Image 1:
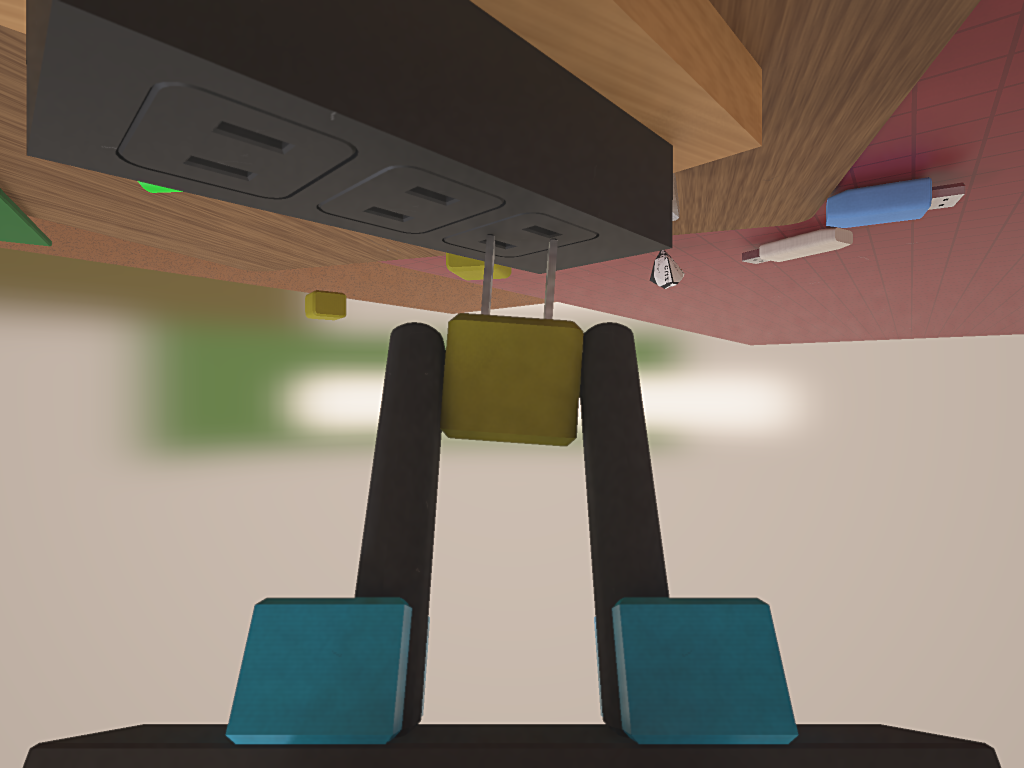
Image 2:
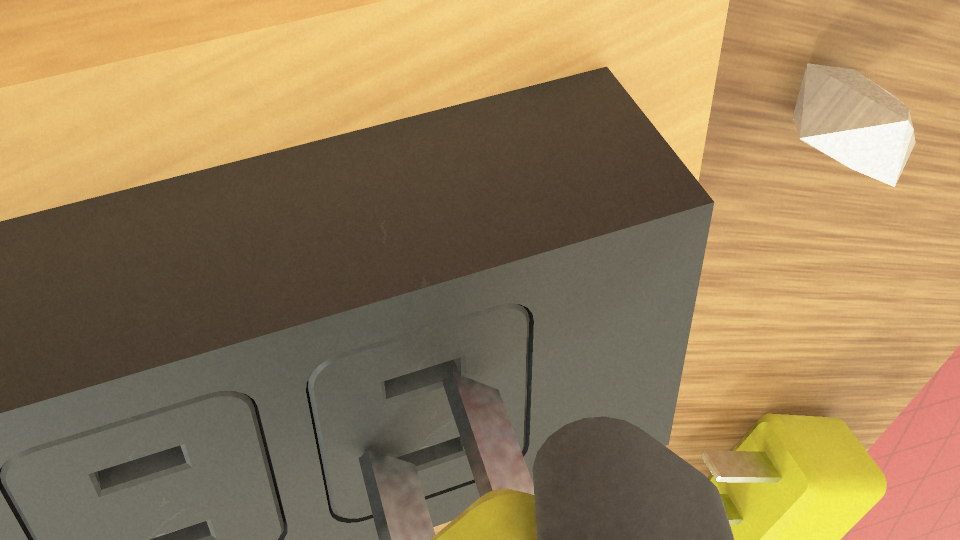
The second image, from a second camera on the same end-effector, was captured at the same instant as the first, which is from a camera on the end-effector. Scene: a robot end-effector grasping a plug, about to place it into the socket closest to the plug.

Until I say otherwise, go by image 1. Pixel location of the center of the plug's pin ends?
(522, 241)
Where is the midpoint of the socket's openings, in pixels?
(519, 238)
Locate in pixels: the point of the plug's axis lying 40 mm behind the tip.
(508, 436)
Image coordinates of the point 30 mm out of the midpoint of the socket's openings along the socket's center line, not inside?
(519, 382)
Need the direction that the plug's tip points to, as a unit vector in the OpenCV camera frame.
[0.07, -1.00, 0.07]
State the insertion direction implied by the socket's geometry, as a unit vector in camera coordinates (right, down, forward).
[0.00, -1.00, -0.01]
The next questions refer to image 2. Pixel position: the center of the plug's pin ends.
(427, 421)
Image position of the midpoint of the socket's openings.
(427, 420)
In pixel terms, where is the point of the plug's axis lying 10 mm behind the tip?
(453, 506)
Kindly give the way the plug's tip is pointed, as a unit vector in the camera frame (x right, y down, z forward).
[-0.27, -0.69, 0.67]
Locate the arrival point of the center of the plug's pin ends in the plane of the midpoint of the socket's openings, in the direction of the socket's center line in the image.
(424, 414)
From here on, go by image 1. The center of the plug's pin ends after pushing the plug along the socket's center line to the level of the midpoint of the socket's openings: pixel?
(522, 237)
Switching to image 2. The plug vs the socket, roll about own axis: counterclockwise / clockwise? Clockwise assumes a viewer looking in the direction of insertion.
clockwise
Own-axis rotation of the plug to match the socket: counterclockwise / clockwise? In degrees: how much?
counterclockwise, 44°
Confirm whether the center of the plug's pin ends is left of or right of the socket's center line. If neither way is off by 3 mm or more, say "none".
none
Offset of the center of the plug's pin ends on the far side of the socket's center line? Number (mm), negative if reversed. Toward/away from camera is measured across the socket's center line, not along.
-1.1
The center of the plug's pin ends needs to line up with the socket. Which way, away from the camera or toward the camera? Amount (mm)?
away, 1.1 mm
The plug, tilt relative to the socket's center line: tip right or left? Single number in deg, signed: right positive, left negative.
6
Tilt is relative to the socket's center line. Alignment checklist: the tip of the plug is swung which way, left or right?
right
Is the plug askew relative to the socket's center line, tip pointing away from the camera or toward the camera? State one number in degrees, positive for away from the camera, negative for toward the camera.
1
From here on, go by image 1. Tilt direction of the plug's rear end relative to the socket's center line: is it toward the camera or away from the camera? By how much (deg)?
toward, 4°
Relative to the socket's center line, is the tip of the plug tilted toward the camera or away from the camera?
away
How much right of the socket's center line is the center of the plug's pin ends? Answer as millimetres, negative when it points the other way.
0.6
